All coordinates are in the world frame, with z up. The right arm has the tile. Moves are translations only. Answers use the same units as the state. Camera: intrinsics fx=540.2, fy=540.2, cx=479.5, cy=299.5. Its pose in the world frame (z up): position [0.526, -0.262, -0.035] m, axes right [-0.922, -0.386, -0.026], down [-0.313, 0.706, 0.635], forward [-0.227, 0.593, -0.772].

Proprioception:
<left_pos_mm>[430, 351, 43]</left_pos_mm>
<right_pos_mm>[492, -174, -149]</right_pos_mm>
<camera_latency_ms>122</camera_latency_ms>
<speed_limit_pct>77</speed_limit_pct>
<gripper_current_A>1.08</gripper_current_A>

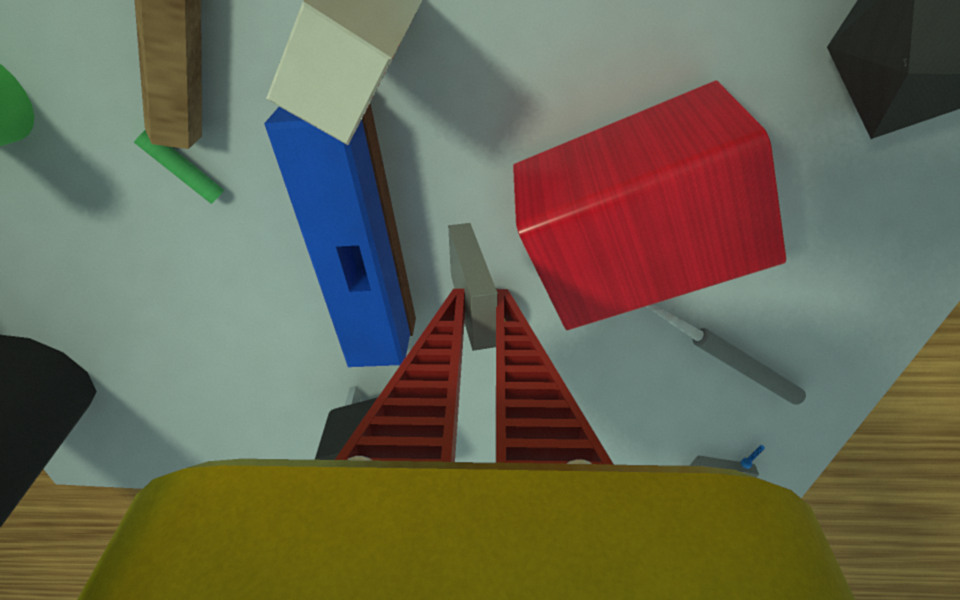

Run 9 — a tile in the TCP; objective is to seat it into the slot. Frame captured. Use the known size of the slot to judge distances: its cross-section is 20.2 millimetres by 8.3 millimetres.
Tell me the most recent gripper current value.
1.08 A
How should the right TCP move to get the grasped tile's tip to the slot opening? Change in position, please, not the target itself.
[29, 33, -15]
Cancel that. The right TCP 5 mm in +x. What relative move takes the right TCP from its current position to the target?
[5, 0, 0]
